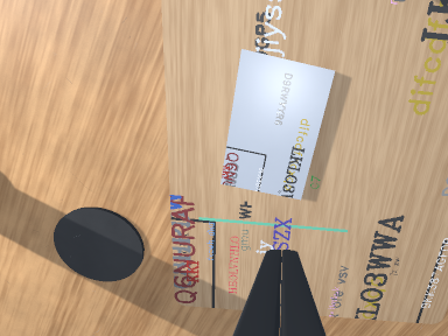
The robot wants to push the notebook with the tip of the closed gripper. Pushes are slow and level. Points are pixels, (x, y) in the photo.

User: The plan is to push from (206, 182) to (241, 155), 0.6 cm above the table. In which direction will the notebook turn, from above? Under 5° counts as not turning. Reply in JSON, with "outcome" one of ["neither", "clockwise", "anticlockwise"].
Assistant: {"outcome": "anticlockwise"}
